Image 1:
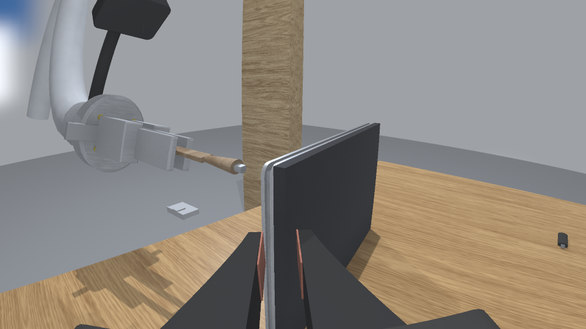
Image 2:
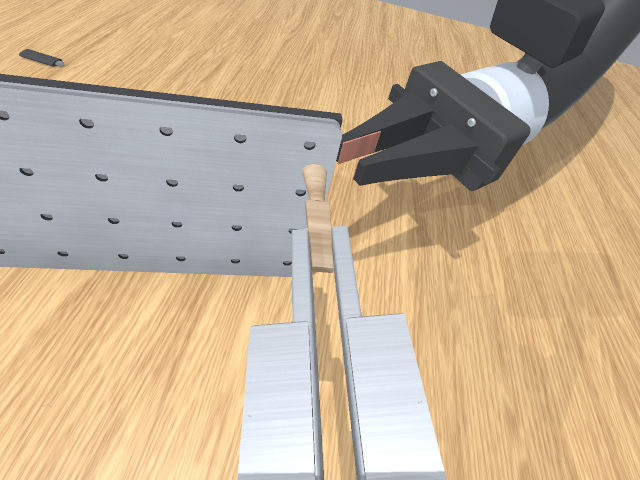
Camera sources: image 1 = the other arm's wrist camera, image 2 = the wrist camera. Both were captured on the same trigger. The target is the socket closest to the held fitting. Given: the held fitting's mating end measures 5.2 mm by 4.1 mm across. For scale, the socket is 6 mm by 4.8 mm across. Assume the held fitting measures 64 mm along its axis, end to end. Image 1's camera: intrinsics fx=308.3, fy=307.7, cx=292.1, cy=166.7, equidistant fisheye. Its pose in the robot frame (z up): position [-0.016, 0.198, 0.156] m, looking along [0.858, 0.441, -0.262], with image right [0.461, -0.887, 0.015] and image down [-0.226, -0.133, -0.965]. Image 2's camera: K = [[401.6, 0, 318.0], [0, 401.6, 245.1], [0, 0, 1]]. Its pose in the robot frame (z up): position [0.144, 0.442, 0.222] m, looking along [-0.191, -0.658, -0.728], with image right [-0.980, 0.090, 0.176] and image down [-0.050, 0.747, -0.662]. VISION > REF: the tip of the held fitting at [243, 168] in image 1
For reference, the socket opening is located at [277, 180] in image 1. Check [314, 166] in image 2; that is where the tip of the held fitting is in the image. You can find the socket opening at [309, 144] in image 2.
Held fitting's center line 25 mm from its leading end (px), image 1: [210, 159]
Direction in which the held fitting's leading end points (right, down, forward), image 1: [0.86, 0.21, -0.46]
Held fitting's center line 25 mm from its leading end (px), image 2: [316, 199]
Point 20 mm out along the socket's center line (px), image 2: [312, 170]
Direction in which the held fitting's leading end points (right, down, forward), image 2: [-0.05, -0.70, 0.72]
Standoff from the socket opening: 2.11 cm
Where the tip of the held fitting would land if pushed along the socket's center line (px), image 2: [310, 139]
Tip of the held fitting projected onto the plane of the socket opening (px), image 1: [277, 174]
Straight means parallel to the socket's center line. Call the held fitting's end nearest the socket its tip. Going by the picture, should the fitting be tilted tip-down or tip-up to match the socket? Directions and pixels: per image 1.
tip-up
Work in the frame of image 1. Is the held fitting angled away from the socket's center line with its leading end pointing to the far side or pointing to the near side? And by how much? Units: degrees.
Near side, 1°
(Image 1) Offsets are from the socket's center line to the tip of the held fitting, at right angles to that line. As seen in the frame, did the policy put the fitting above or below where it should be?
Above
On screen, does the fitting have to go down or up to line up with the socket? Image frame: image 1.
Down
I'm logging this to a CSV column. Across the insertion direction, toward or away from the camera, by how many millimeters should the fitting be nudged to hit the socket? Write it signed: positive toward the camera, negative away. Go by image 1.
-1.0
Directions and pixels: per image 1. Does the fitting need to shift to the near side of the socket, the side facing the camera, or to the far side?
far
